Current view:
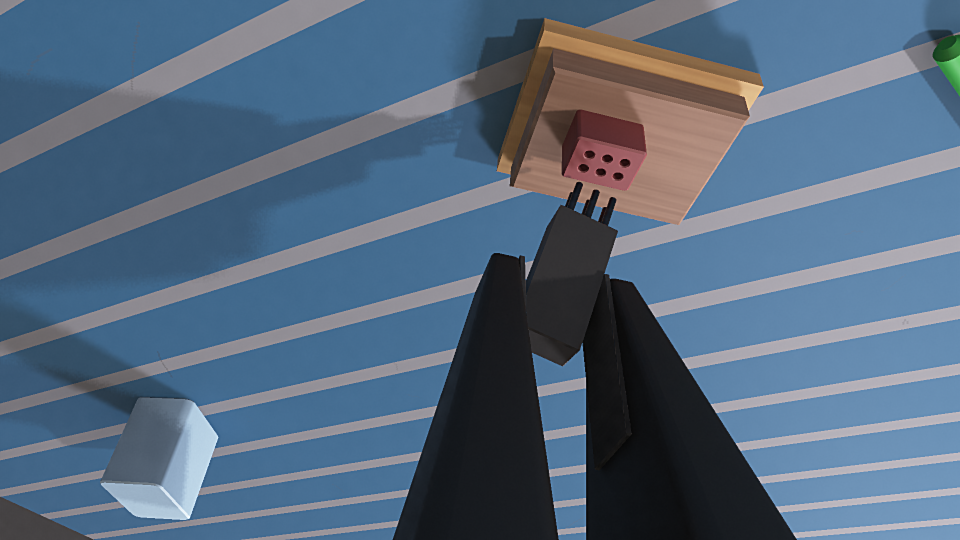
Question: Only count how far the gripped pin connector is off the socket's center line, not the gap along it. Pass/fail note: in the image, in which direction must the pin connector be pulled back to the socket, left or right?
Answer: Right
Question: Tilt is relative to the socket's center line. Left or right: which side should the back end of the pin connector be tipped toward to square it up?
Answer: Right
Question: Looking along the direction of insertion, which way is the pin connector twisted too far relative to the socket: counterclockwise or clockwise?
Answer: clockwise
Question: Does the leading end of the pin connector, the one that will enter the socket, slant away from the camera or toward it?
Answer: toward
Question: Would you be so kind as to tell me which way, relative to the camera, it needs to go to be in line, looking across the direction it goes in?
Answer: Toward the camera
